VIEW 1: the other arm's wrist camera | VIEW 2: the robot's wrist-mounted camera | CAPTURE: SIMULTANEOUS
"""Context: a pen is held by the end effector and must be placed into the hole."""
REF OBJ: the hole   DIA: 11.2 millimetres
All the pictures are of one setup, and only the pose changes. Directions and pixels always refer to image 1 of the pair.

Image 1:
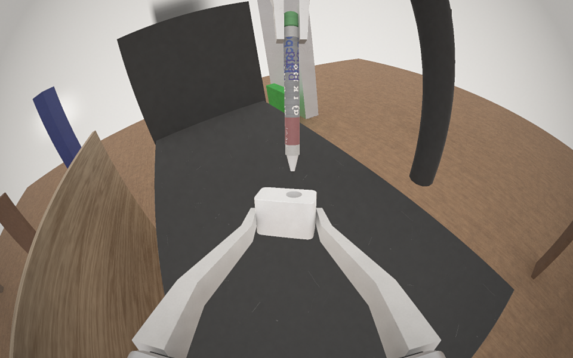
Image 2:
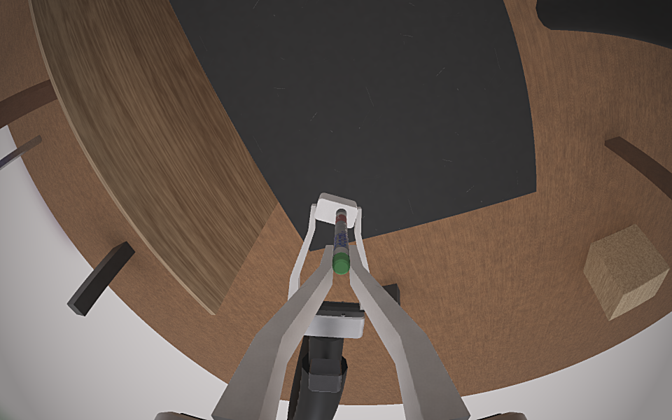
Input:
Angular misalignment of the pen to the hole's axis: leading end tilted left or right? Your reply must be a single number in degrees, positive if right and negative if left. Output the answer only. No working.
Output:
0

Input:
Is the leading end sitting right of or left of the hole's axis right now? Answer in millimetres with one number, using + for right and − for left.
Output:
-1

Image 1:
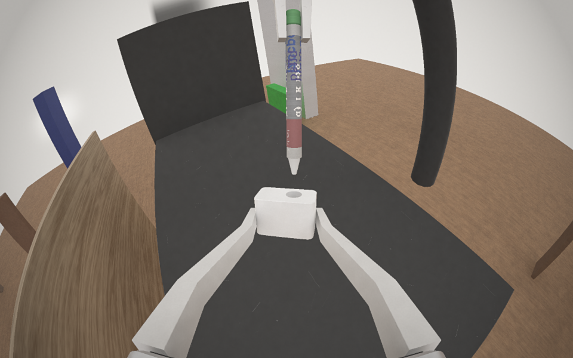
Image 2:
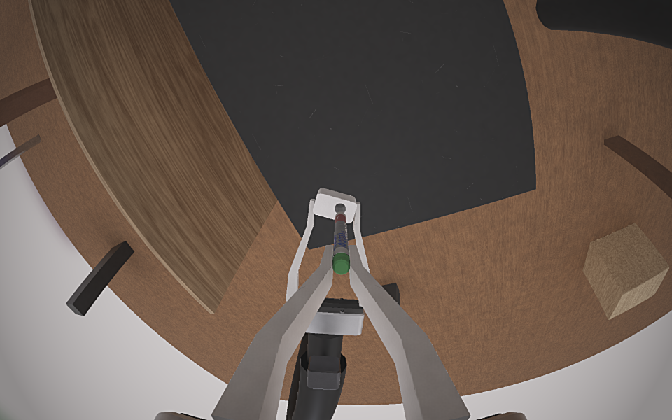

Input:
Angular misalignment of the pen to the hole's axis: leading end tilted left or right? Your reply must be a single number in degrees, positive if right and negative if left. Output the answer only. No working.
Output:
0

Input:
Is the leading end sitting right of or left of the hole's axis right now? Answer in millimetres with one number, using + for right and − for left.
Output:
0

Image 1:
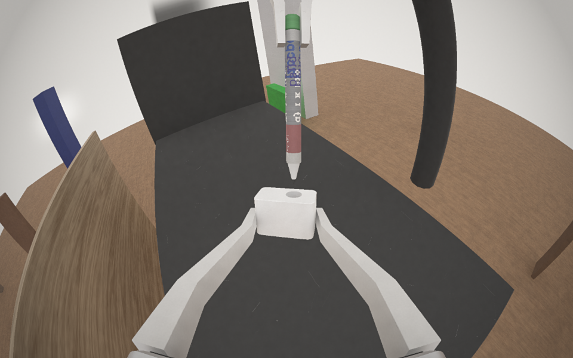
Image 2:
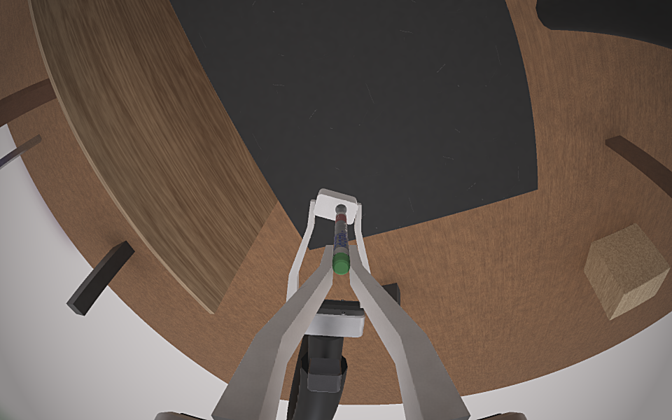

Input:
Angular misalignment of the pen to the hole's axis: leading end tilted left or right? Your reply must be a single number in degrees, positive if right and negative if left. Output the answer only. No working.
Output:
0

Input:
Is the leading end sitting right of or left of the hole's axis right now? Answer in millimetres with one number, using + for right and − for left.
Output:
0

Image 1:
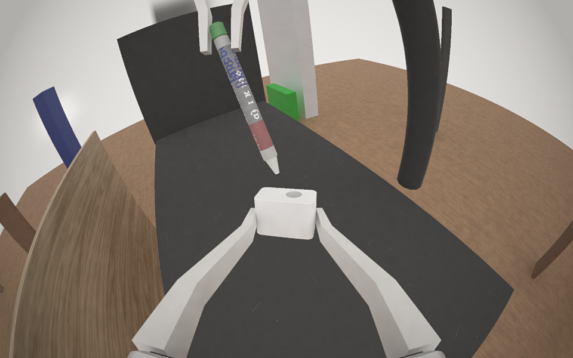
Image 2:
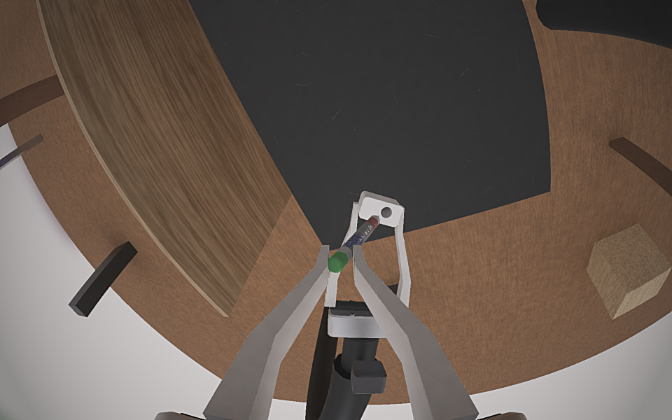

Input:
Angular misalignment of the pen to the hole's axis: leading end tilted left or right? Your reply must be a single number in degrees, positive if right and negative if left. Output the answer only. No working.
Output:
21

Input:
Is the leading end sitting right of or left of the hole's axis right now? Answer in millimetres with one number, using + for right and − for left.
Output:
-10

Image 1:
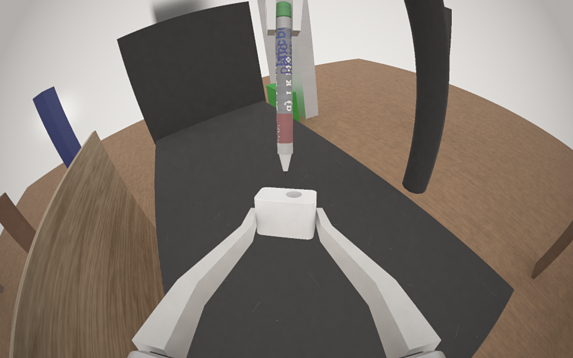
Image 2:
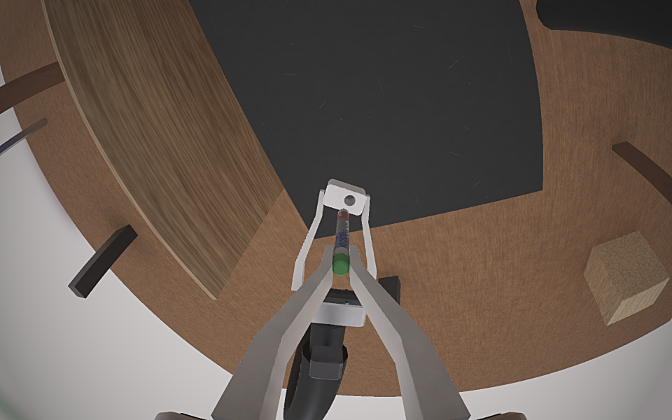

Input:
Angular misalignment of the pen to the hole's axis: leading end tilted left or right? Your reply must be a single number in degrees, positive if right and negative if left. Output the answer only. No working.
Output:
0

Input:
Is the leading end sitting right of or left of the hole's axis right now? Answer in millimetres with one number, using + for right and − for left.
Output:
-5

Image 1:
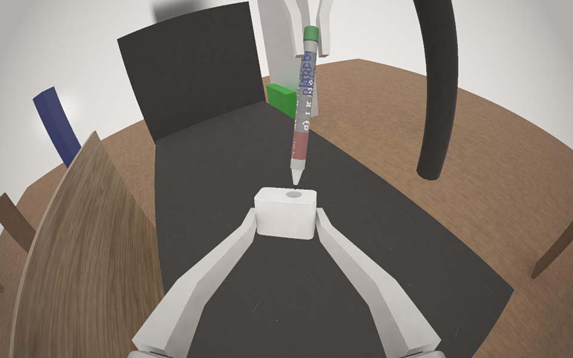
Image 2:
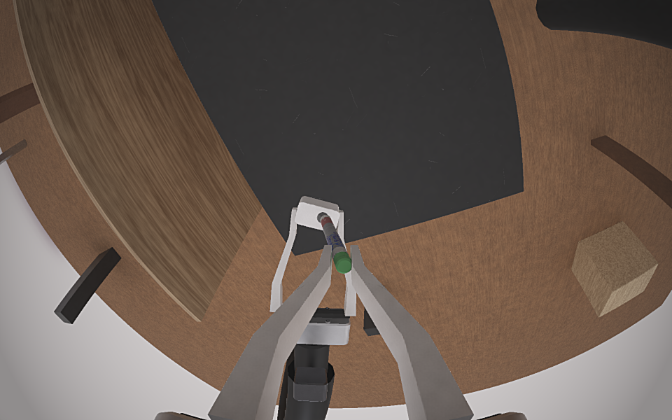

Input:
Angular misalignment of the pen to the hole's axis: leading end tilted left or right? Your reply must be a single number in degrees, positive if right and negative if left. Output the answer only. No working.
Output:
-6

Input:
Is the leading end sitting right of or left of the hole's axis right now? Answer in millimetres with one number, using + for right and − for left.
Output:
1
